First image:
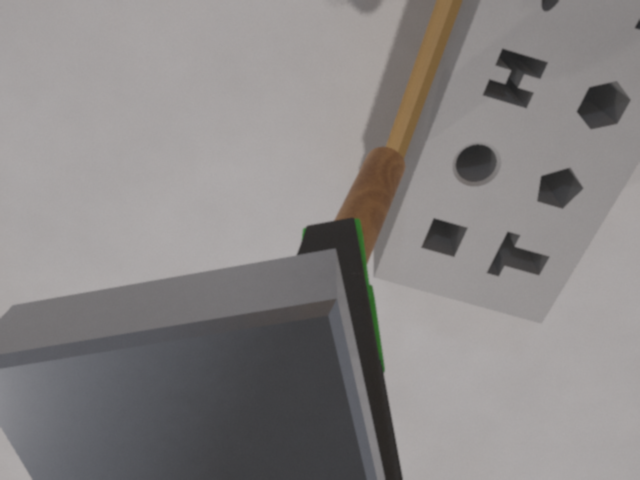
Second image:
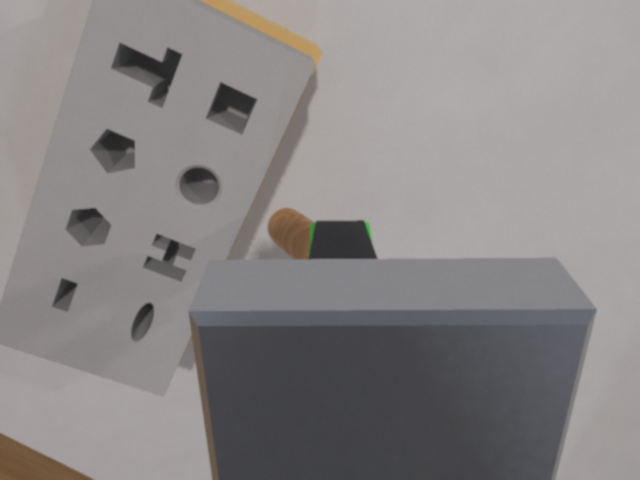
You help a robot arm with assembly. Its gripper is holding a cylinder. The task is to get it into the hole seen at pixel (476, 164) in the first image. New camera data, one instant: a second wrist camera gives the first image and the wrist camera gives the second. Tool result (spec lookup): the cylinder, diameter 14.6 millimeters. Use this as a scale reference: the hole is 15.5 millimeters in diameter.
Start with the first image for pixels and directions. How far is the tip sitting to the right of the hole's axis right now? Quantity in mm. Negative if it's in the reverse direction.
-31.8
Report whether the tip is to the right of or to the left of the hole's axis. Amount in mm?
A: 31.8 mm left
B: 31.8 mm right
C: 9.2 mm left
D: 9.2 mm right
A
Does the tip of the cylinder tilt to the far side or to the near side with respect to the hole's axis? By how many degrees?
near side, 6°
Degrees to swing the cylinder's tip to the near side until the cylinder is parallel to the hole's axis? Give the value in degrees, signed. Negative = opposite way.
-6
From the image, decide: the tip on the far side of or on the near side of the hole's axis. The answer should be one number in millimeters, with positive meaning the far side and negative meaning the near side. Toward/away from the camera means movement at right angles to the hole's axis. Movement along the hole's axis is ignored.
-15.8
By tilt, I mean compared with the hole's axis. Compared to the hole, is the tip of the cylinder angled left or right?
Right.
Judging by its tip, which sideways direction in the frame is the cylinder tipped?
Right
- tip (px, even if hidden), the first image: [385, 163]
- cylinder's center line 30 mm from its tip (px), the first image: [363, 211]
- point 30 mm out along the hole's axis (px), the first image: [490, 197]
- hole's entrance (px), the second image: [198, 187]
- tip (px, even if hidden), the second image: [285, 226]
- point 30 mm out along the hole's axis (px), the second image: [187, 214]
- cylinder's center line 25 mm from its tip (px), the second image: [306, 242]
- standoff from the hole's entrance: 14.4 mm
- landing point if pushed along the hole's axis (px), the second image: [284, 212]
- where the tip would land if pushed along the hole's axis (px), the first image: [385, 149]
